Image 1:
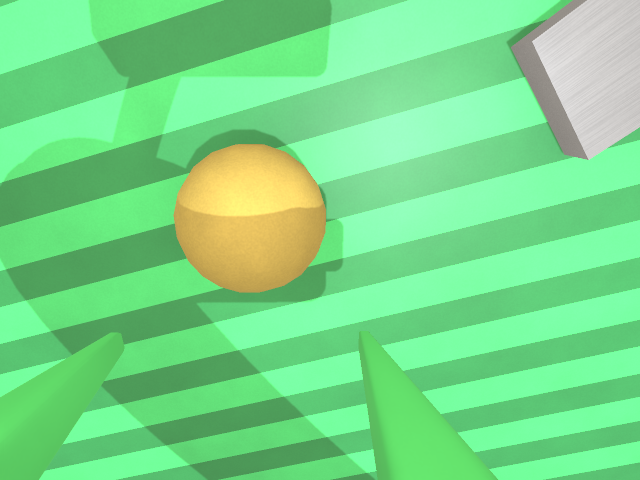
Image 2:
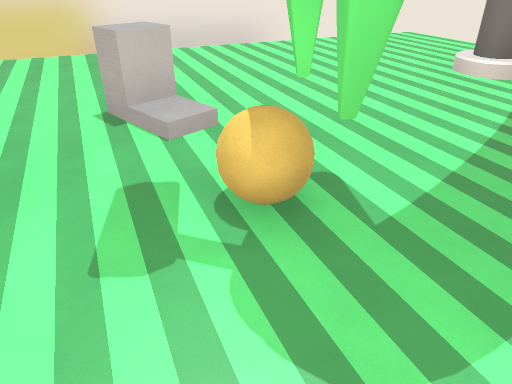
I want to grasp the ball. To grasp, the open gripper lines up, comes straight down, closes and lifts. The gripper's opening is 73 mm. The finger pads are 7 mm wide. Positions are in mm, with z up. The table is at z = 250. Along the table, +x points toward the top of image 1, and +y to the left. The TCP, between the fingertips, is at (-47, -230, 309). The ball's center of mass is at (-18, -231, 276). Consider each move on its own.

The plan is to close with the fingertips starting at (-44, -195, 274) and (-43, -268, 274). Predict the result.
A finger catches its edge, and pushes it aside.

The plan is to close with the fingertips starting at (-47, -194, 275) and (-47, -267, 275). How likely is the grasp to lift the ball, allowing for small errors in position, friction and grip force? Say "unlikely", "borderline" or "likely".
unlikely

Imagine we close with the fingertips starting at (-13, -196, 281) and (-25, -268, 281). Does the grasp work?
Yes
